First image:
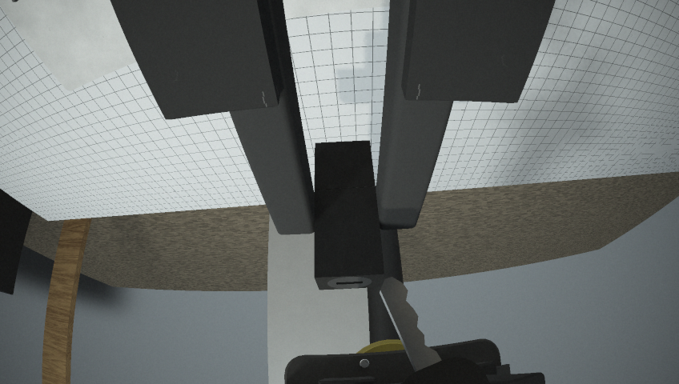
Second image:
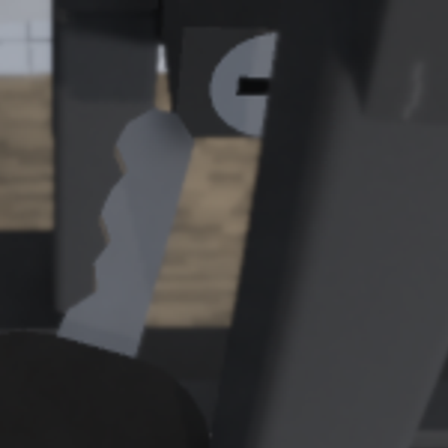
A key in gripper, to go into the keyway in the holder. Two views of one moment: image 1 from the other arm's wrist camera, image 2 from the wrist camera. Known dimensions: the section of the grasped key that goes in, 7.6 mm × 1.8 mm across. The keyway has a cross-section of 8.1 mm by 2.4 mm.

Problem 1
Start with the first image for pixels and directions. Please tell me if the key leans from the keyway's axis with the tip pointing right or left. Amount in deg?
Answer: Left, 17°
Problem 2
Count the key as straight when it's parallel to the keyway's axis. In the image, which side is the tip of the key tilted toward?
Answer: Left
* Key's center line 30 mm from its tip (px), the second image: (88, 366)
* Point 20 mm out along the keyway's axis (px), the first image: (353, 348)
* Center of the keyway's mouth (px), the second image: (276, 86)
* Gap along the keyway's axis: 0.7 mm
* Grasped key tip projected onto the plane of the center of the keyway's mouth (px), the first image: (387, 277)
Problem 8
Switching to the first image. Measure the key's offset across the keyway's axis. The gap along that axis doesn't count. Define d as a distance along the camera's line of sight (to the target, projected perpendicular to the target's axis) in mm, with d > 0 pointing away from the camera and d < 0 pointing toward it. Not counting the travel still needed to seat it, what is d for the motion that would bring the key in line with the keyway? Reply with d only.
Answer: 2.9
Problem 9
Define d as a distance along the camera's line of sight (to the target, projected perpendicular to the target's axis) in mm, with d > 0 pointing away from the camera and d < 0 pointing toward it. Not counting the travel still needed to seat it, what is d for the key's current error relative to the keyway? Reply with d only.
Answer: -2.9
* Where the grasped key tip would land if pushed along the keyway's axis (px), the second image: (163, 111)
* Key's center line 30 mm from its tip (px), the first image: (431, 371)
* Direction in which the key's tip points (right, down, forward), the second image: [0.27, -0.89, 0.36]
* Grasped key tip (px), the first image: (387, 279)
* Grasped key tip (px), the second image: (164, 115)
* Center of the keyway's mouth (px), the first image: (349, 282)
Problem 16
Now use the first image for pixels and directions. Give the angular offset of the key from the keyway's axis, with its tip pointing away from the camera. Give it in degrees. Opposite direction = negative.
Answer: 11
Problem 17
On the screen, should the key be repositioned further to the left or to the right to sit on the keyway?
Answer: It should be repositioned further to the left.
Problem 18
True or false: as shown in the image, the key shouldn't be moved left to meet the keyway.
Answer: False
